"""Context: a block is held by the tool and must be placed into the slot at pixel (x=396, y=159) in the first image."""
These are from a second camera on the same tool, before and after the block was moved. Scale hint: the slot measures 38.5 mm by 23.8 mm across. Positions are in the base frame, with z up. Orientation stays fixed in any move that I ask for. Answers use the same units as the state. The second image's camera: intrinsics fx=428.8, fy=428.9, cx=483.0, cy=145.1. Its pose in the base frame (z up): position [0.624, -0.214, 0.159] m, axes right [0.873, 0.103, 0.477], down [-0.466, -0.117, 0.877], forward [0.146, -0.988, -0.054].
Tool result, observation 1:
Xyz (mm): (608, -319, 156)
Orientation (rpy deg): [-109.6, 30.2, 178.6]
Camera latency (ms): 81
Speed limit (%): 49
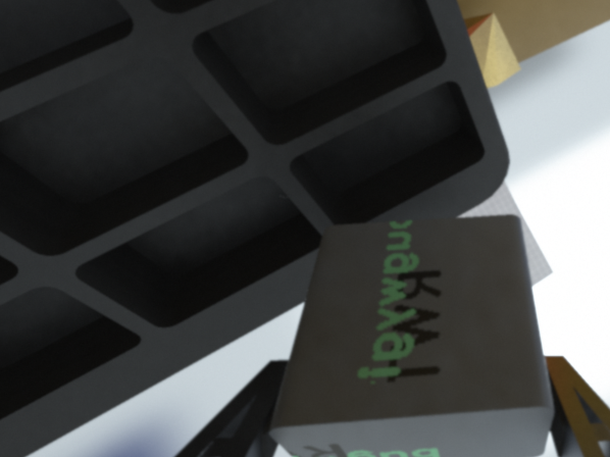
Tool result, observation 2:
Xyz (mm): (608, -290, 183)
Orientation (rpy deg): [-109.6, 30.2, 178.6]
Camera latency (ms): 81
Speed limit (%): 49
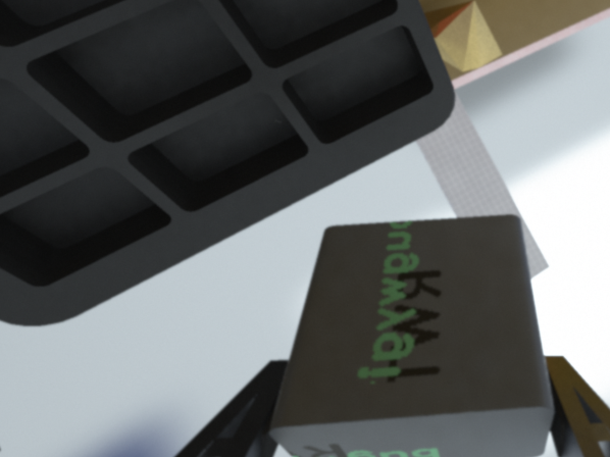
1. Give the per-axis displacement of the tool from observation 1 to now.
(0, 29, 27)
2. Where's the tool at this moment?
(608, -290, 183)
